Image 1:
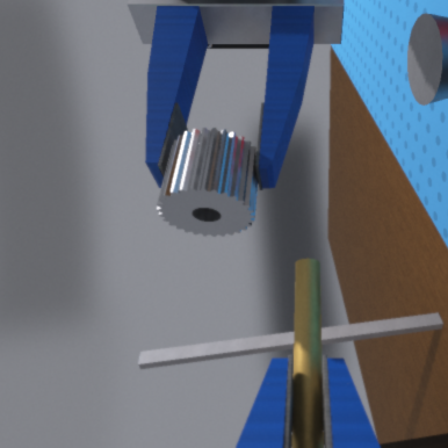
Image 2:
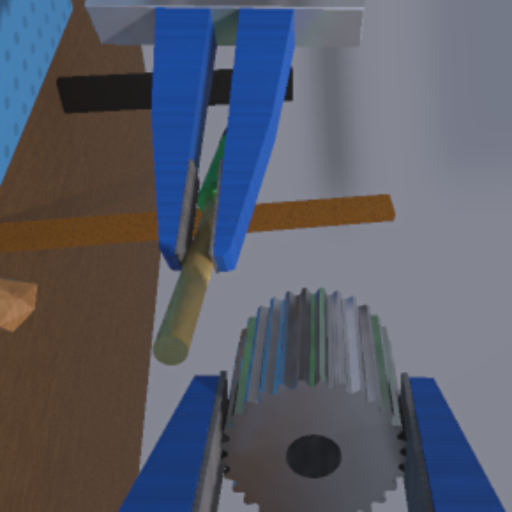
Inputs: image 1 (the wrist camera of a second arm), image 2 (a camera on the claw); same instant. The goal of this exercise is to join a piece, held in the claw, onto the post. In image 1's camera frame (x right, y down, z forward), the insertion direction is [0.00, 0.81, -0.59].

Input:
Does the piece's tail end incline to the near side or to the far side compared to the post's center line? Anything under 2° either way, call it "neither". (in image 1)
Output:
neither
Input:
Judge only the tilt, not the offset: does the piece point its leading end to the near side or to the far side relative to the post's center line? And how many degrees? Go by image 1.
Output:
0°
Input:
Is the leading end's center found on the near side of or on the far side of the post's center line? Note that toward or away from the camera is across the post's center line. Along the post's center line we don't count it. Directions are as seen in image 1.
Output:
near side
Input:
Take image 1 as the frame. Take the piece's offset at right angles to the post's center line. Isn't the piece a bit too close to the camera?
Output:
Yes
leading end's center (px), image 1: (206, 214)
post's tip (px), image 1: (307, 263)
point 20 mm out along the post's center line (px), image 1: (307, 205)
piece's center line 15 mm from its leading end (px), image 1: (213, 173)
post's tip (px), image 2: (170, 350)
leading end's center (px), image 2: (314, 353)
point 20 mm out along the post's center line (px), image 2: (143, 432)
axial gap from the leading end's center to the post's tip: 11 mm
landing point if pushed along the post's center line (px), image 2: (315, 314)
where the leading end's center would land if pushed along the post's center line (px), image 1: (200, 250)
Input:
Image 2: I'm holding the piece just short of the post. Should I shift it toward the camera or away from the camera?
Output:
I should shift it away from the camera.
